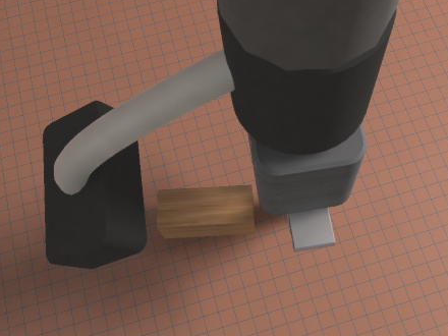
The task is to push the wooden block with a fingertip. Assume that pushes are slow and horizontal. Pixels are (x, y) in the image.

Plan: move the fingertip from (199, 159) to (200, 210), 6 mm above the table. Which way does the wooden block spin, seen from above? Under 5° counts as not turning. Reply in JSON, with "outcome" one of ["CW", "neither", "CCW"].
{"outcome": "CCW"}
